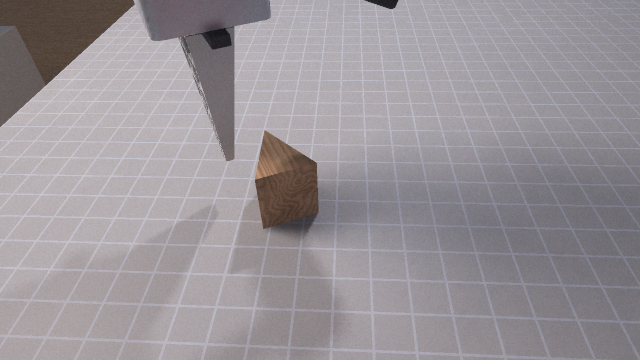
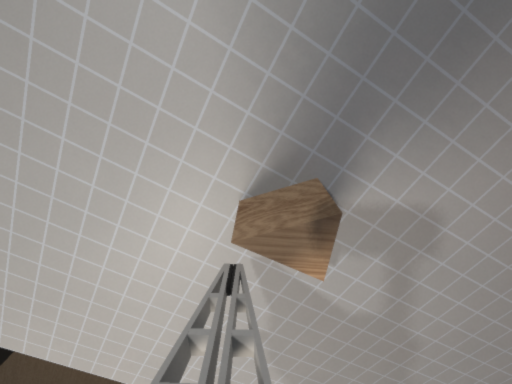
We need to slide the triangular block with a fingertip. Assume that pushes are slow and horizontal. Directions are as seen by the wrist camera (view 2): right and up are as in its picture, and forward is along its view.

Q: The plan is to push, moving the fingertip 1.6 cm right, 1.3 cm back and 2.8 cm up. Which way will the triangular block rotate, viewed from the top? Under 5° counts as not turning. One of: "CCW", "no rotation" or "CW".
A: CW
